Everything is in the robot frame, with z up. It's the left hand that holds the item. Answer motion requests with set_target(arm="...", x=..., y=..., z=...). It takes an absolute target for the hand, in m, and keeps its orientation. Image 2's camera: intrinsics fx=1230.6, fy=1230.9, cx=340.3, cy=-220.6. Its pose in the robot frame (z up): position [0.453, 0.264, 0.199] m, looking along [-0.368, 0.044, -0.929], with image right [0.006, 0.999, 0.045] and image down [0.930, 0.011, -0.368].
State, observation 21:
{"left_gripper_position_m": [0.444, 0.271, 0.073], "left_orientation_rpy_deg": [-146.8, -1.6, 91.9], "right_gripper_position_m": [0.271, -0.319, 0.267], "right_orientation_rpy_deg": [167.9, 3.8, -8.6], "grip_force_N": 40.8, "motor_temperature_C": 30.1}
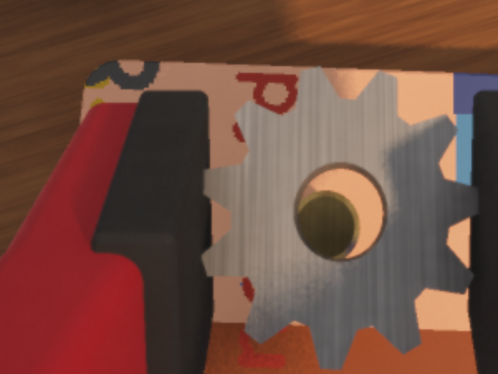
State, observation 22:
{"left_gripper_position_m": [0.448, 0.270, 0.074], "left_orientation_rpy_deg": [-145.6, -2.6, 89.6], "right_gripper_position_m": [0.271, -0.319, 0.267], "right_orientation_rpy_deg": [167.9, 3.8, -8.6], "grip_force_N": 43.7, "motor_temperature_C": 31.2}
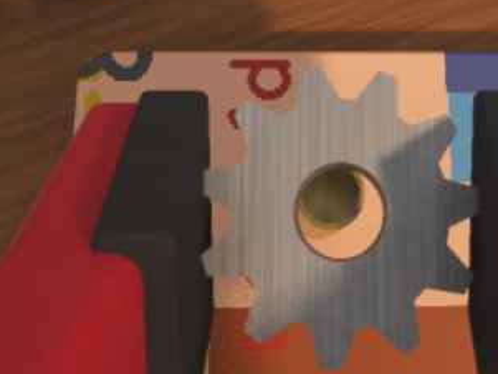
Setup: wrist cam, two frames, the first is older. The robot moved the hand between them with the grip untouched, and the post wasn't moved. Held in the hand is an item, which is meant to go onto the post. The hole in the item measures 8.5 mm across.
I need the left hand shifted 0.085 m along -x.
set_target(arm="left", x=0.363, y=0.270, z=0.074)
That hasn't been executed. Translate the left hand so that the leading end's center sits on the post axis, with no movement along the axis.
set_target(arm="left", x=0.446, y=0.269, z=0.074)
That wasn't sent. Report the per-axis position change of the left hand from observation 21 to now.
[0.004, -0.001, 0.001]
